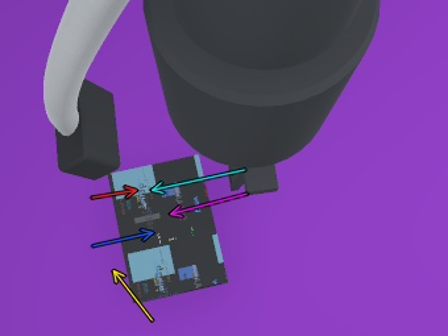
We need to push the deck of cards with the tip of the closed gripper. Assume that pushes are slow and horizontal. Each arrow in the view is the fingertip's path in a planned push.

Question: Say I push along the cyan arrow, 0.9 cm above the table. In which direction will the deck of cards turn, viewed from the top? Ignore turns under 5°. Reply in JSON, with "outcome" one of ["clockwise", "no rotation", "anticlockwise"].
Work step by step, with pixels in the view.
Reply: The push goes from (244, 169) to (152, 190).
In the view, it goes mostly left.
The center of mass is at (168, 229).
The push's line passes above the center of mass.
Pushing left, above the center of mass, turns it counterclockwise.
Answer: {"outcome": "anticlockwise"}
